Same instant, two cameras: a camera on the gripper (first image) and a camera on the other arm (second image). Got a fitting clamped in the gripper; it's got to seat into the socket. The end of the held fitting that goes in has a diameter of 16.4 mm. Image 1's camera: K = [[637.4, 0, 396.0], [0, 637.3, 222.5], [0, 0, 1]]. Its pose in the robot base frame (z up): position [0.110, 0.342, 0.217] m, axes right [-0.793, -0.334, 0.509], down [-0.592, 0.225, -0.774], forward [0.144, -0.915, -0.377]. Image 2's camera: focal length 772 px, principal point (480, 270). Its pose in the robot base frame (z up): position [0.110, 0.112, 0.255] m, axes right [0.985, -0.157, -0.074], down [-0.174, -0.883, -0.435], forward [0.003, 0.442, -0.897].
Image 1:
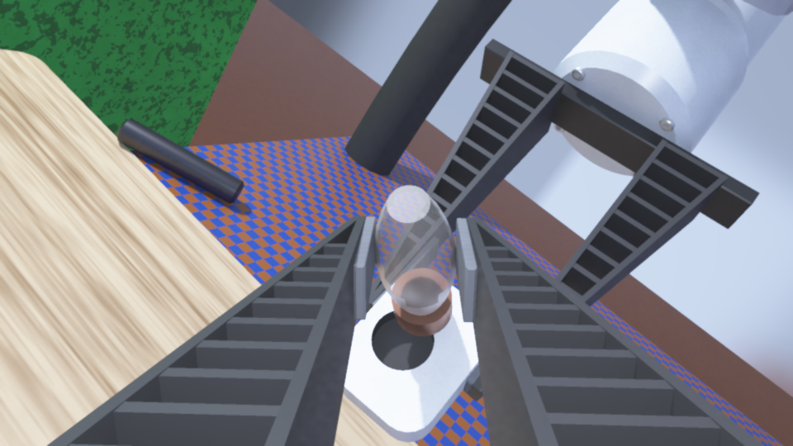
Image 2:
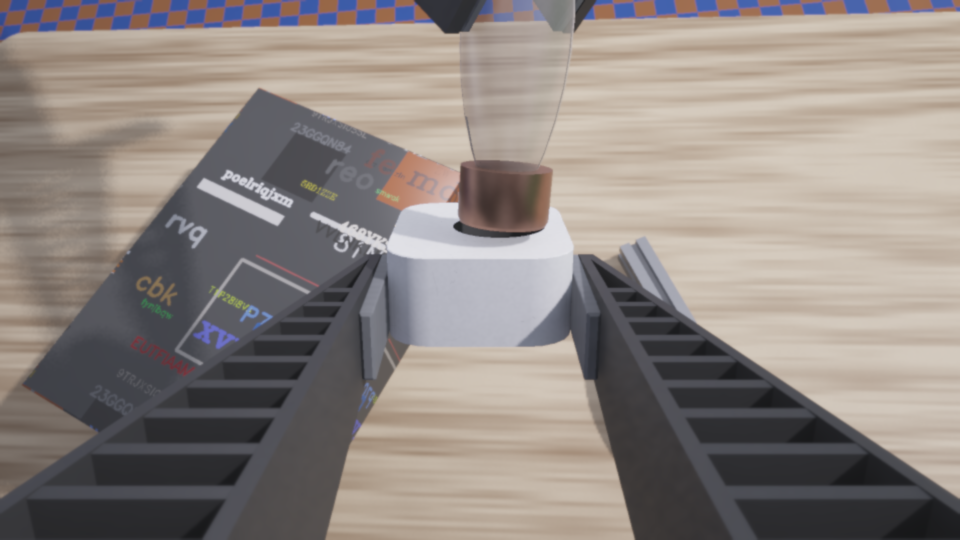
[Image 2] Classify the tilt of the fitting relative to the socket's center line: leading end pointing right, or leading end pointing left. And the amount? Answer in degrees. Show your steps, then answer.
Leading end at (502, 222)
30 mm back along its center line: (515, 48)
If it were straight, that would be at (504, 48)
The difference has a component of 11.3 px right
At about 5.93 px/mm, that's 11.3 / 5.93 = 1.9 mm
Its tail end leans asin(1.9 / 30) = 4° that way, so its leading end points left
=> 4 deg left

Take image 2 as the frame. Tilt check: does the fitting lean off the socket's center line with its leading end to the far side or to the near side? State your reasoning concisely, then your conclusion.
If it were straight, the fitting would be seen about 76° from end-on
It's seen about 78° from end-on
Its tail end leans 78 - 76 = 2° to the far side, so its leading end points to the near side
=> Near side

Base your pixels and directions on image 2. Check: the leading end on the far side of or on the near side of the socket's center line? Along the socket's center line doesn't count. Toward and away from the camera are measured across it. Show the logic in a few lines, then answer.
Image 2: leading end at (502, 222), socket at (498, 225)
Image 1: leading end at (423, 309), socket at (402, 339)
Let g be the gap along the axis, d the offset away from image 2's camera, and s the offset to the right in image 2
s ≈ 0.7 mm
In image 2 it looks 0.7 mm out along the axis: 0.97 g + 0.25 d = 0.7
In image 1 it looks 8.1 mm out along the axis: 0.3 g - 0.7 d + 0.65 s = 8.1
Solving: g = 3.2 mm, d = -9.6 mm
=> Near side

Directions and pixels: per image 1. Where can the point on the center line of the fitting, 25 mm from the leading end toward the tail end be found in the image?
(418, 272)

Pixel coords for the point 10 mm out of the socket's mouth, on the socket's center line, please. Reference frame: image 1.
(402, 327)

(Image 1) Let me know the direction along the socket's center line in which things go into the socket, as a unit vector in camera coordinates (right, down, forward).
[0.02, 0.47, 0.88]

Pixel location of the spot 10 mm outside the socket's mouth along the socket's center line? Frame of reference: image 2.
(499, 174)

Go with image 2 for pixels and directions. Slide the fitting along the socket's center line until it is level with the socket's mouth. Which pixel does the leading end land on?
(502, 239)

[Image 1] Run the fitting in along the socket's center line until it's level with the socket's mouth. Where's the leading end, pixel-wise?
(423, 313)
